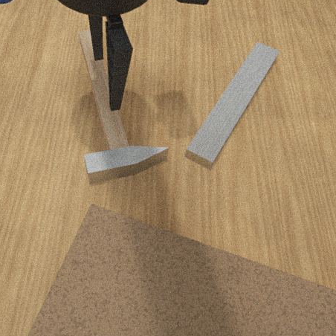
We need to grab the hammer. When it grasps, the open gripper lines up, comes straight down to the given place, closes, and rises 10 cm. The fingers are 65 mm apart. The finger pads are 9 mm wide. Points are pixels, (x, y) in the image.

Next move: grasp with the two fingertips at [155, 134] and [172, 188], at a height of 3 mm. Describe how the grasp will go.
It's held firmly, and lifts cleanly.
